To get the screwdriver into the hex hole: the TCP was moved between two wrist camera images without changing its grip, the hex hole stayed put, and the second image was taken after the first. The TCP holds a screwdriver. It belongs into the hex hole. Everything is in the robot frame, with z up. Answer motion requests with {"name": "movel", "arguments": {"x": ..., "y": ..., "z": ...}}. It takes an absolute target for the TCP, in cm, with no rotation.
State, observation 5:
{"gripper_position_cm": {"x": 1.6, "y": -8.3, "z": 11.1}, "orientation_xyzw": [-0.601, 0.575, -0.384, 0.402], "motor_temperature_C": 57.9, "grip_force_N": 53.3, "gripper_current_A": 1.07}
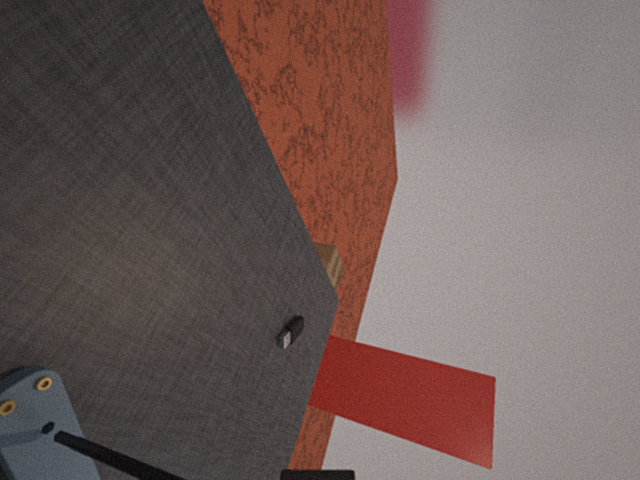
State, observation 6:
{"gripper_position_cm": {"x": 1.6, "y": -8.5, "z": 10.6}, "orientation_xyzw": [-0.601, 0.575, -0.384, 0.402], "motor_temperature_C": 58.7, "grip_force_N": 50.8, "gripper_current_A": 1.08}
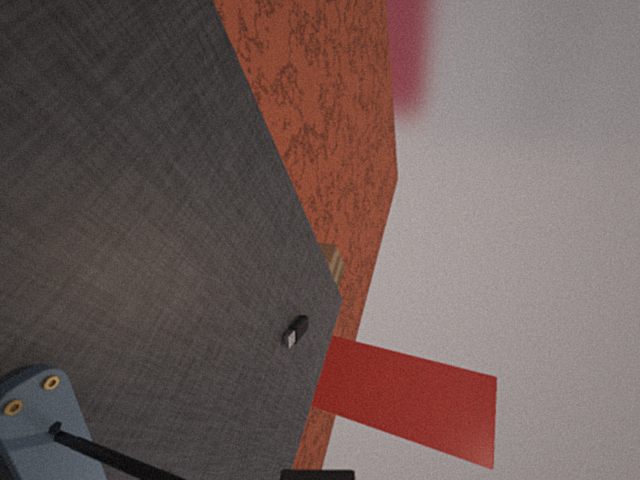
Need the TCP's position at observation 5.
{"x": 1.6, "y": -8.3, "z": 11.1}
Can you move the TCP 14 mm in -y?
{"name": "movel", "arguments": {"x": 1.6, "y": -9.9, "z": 10.6}}
